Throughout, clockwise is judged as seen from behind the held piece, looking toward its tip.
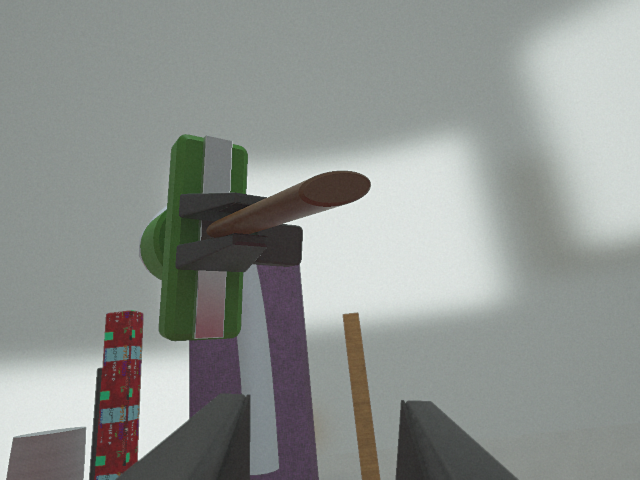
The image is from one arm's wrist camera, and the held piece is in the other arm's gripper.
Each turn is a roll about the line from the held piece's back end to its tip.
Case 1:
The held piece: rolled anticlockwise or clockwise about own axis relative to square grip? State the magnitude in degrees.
16° clockwise

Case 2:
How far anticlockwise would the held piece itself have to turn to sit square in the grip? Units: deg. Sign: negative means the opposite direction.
16
